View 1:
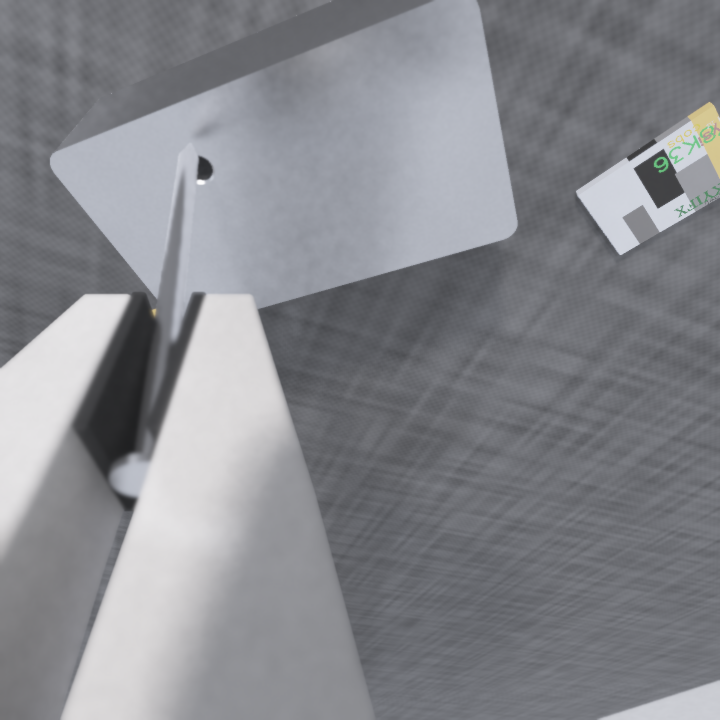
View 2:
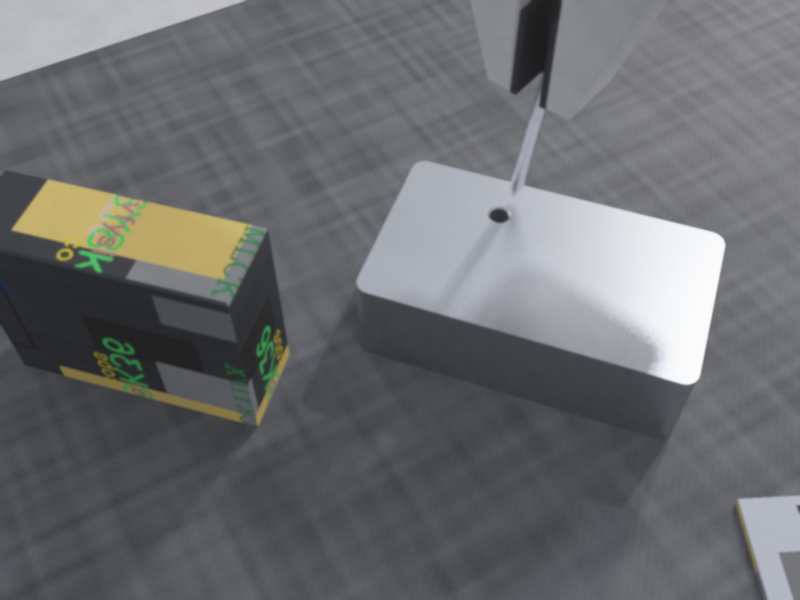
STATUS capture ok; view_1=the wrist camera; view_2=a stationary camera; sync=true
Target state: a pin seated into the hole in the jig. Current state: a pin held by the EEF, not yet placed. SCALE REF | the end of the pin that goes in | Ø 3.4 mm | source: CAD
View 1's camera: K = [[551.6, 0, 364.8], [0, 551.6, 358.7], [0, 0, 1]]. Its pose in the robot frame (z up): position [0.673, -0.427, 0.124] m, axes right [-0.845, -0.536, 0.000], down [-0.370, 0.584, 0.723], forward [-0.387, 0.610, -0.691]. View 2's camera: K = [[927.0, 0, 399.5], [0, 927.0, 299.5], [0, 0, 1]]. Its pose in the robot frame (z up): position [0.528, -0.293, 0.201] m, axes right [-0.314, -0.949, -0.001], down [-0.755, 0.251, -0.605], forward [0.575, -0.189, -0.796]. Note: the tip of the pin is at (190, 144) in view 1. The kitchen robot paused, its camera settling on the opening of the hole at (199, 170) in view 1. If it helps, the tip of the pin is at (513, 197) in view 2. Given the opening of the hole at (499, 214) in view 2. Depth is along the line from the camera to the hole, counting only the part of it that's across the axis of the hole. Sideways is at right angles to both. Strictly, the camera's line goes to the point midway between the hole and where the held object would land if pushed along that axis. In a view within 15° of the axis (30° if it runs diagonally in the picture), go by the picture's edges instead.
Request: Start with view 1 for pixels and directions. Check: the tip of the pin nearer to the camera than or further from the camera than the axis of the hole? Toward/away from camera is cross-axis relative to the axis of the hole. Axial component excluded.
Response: nearer
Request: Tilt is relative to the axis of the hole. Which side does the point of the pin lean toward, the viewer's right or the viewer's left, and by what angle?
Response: The viewer's left, 9°
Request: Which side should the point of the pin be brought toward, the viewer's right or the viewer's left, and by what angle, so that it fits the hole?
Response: The viewer's right, 9°
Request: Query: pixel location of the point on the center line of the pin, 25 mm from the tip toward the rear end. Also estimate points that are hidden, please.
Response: (180, 227)
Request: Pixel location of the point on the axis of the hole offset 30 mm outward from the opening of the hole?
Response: (158, 265)
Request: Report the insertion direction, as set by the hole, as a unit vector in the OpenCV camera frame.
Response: [0.00, -0.72, 0.69]
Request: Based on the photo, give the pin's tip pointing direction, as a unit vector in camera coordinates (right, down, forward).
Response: [-0.14, -0.76, 0.64]
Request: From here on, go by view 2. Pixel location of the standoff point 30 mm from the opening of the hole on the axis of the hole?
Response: (510, 125)
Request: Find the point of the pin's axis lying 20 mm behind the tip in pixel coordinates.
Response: (527, 148)
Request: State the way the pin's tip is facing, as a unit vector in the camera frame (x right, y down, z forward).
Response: [-0.07, 0.49, 0.87]
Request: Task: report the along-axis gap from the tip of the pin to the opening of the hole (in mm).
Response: 1.5
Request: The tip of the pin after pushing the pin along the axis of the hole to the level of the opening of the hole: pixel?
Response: (512, 201)
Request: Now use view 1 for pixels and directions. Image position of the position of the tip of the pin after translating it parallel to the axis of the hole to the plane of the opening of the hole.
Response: (192, 140)
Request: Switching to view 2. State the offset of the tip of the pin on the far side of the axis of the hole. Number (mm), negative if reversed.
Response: 5.0
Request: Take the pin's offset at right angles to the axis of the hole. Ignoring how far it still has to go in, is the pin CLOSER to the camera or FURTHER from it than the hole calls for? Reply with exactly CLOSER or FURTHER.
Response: FURTHER
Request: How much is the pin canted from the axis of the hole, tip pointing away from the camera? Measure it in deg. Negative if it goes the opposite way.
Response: 7
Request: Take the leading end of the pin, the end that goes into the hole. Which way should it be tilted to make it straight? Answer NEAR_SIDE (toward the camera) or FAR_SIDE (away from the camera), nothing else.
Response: NEAR_SIDE
